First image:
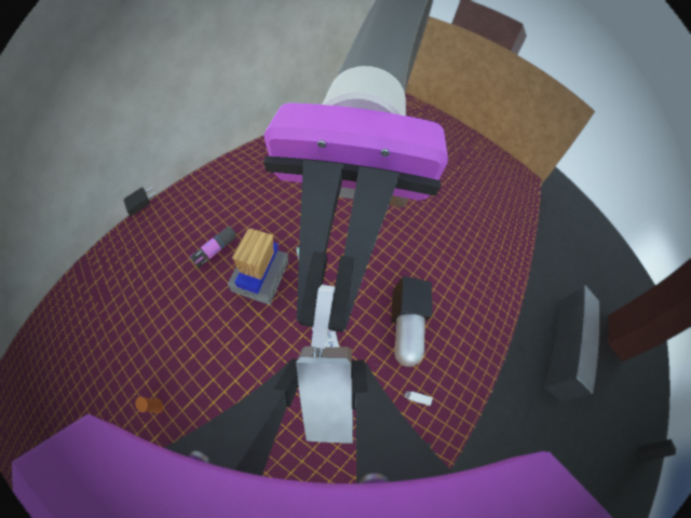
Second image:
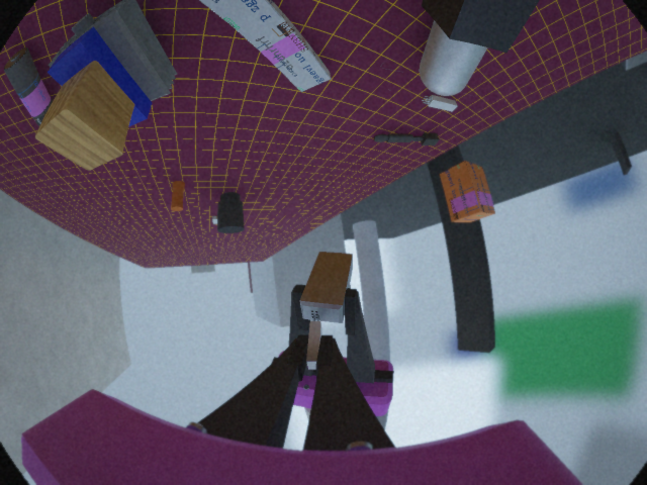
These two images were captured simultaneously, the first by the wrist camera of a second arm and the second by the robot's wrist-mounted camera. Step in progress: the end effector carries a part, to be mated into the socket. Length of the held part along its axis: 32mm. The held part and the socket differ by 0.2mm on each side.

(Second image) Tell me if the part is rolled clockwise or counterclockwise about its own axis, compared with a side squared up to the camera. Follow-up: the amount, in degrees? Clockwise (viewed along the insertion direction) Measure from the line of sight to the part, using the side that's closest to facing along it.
Can't tell exactly from this view: probably between 17.0° clockwise and 19.0° counterclockwise. A closer look or another angle would help.

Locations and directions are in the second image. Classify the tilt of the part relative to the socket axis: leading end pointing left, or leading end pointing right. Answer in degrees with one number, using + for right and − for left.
-9.1

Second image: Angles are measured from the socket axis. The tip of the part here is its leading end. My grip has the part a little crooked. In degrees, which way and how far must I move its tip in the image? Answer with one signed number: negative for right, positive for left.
-9.1°

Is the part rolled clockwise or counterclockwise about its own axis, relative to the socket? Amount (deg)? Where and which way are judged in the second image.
Unclear from this view: probably between 5.0° clockwise and 29.0° counterclockwise. A closer look or another angle would help.

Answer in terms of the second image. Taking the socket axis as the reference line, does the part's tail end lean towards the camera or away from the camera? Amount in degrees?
towards, 2.9°

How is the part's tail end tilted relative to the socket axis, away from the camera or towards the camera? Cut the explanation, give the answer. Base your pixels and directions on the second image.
towards

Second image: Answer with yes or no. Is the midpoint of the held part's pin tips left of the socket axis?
no

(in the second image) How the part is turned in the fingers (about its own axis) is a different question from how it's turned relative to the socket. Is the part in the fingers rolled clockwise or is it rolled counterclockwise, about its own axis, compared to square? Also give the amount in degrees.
Unclear from this view: somewhere between 18.0° clockwise and 16.0° counterclockwise. I'd look again from closer, or from another side.
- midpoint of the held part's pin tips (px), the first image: (318, 354)
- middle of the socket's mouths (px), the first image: (316, 352)
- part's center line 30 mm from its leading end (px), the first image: (326, 292)
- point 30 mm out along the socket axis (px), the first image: (313, 291)
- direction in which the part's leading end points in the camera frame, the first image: [-0.15, 0.98, 0.11]
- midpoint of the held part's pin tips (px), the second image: (316, 318)
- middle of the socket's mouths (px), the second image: (314, 314)
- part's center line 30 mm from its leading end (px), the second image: (313, 362)
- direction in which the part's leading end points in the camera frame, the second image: [0.02, -0.52, 0.85]
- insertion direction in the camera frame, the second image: [0.18, -0.53, 0.83]
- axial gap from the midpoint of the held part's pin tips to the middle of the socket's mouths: 0.5 mm
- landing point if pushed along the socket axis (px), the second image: (317, 318)
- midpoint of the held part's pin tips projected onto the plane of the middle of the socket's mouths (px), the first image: (318, 355)

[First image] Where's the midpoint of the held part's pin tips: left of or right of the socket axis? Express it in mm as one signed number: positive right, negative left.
0.5

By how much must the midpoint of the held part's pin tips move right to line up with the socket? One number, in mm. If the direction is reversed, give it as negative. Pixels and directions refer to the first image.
-0.5
